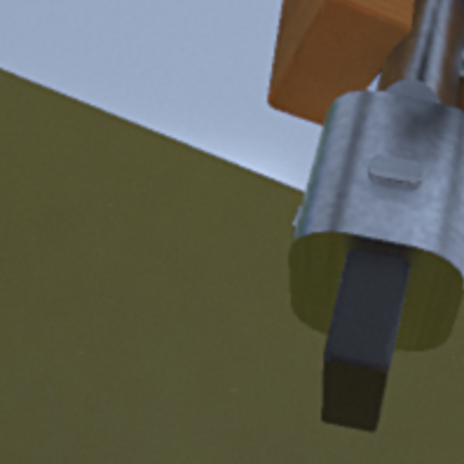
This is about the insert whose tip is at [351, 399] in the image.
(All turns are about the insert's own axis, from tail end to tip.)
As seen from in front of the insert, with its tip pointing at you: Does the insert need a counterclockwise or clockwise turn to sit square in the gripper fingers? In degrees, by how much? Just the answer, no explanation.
Clockwise, 21.0°
